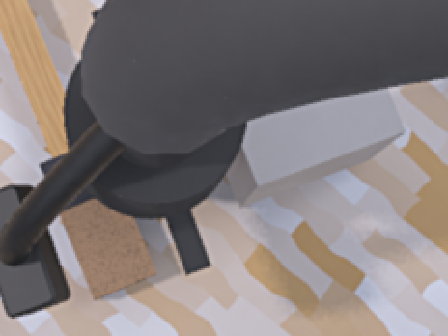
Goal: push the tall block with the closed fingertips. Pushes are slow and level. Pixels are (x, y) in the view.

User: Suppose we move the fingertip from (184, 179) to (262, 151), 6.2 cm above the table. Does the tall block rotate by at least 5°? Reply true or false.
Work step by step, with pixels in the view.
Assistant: In the view, it goes mostly right.
The center of mass is at (304, 140). Projected to the push's height, it's at (309, 135).
The push's line passes through the center of mass.
Pushing right, through the center of mass, slides it with almost no turn.
Answer: false
